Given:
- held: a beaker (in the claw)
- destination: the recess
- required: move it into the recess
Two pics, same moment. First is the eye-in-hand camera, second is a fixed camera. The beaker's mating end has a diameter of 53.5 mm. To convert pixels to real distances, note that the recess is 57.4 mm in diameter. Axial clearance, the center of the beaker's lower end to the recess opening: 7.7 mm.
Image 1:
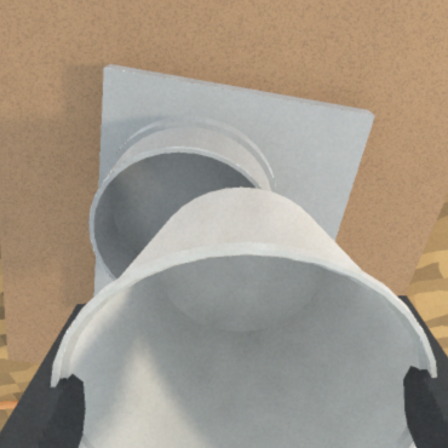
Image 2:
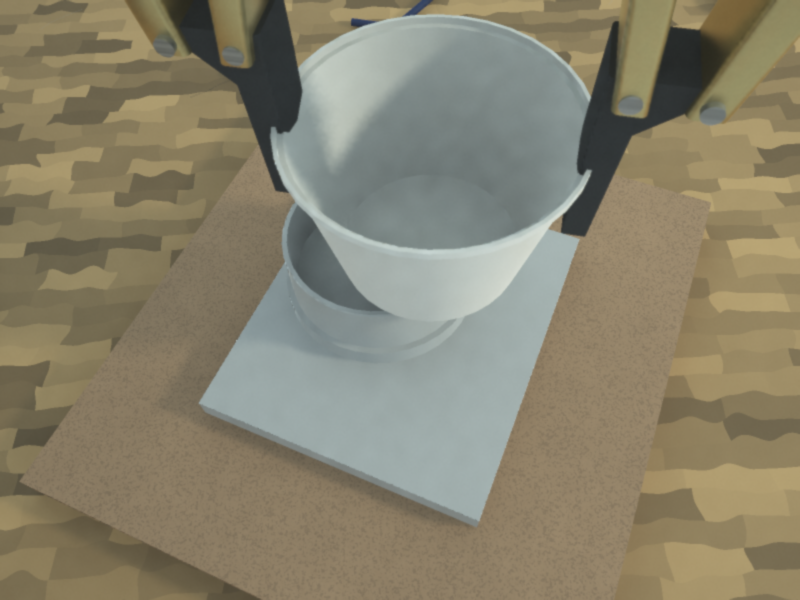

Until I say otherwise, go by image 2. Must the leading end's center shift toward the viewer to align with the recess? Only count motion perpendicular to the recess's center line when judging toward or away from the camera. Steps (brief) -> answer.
Image 2: leading end at (430, 242), recess at (377, 232)
Image 1: leading end at (240, 265), recess at (183, 236)
Let g be the gap along the axis, d the offset away from image 2's camera, and s the offset to the right in image 2
s ≈ 16.2 mm
In image 2 it looks -4.5 mm out along the axis: 0.59 g + 0.8 d - 0.05 s = -4.5
In image 1 it looks 5.3 mm out along the axis: 0.53 g - 0.75 d - 0.4 s = 5.3
Solving: g = 7.7 mm, d = -10.3 mm
Answer: no
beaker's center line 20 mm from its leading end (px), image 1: (242, 309)
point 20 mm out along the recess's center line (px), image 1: (175, 274)
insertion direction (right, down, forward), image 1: [-0.01, -0.41, 0.91]
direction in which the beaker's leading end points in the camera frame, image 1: [-0.01, -0.41, 0.91]
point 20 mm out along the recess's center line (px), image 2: (373, 191)
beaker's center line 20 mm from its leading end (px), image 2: (431, 200)
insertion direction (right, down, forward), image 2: [0.02, 0.51, 0.86]
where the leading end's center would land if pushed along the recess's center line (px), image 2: (430, 257)
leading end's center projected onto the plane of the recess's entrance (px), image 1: (240, 251)
